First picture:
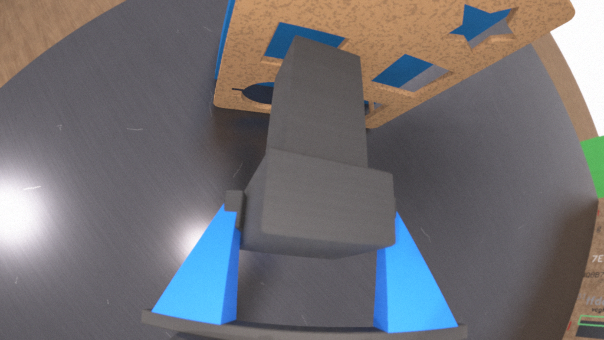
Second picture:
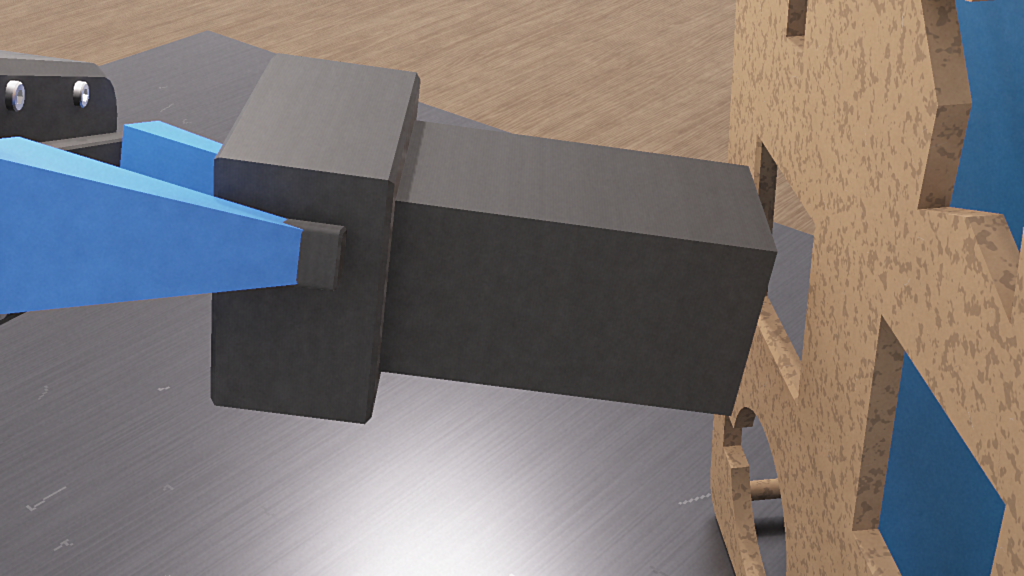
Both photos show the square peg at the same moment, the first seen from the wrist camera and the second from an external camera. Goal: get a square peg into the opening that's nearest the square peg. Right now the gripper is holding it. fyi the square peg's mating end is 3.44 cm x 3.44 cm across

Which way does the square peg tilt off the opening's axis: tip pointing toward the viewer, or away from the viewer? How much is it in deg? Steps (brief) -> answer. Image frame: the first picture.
If it were straight, the square peg would be seen about 59° from end-on
It's seen about 47° from end-on
Its tail end leans 59 - 47 = 12° toward the viewer, so its tip points away from the viewer
Answer: away, 12°

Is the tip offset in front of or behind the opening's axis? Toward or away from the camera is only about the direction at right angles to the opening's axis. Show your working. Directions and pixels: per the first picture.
The first picture: tip at (315, 66), opening at (303, 50)
The second picture: tip at (740, 287), opening at (776, 265)
Let g be the gap along the axis, d the offset away from the first picture's camera, and s the offset to the right in the first picture
s ≈ 6.5 mm
In the first picture it looks 8.6 mm out along the axis: 0.82 g + 0.57 d - 0.01 s = 8.6
In the second picture it looks 3.5 mm across the axis (down is positive): 0.99 d + 0.17 s = 3.5
Solving: g = 8.9 mm, d = 2.4 mm
Answer: behind

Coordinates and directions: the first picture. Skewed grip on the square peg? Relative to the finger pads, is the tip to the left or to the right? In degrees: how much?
0°

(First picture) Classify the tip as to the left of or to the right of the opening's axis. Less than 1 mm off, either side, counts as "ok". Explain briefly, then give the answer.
Tip at (315, 66), opening at (303, 50)
Gap along the axis ≈ 8.8 mm
Pushed straight in, it lands at (315, 53)
Its miss has a component of 12.2 px to the right
Scale that way ≈ 1.87 px/mm
Offset = 12.2 / 1.87 = 6.5 mm
Answer: right

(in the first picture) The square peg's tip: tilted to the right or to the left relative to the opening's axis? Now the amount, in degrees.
right, 2°

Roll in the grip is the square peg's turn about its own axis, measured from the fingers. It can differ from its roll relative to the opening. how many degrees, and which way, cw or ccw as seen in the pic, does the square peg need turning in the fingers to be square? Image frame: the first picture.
21° ccw

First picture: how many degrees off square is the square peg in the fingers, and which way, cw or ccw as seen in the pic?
21° cw

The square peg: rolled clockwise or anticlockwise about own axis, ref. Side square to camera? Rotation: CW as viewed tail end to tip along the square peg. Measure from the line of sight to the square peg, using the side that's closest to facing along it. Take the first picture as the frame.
clockwise
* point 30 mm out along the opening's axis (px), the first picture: (302, 101)
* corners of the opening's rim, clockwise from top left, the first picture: (279, 23), (350, 40), (321, 72), (261, 61)
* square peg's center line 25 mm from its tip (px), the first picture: (314, 104)
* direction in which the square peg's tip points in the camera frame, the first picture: [0.05, -0.92, 0.40]
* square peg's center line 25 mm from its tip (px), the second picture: (608, 270)
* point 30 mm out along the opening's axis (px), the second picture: (621, 278)
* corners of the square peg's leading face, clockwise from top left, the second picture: (748, 165), (777, 251), (731, 416), (709, 316)
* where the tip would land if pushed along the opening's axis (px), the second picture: (786, 283)
